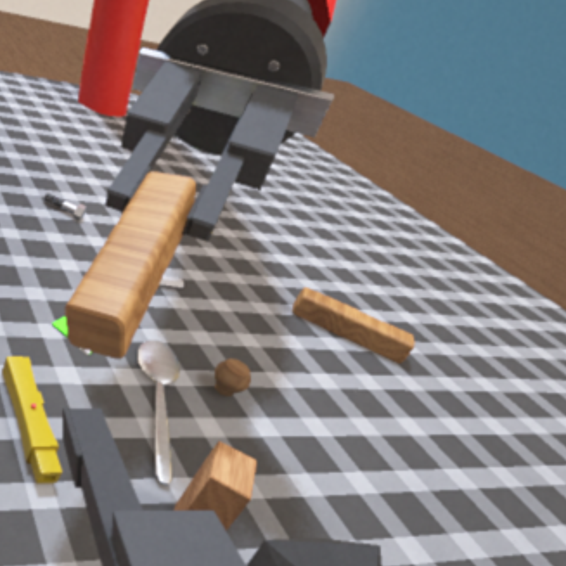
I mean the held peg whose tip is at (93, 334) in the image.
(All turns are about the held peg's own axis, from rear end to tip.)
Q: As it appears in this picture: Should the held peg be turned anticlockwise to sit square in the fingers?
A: No
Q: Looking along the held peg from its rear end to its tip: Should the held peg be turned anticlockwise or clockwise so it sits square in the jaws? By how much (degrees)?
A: 11 degrees anticlockwise
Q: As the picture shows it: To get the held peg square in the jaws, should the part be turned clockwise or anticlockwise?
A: Clockwise
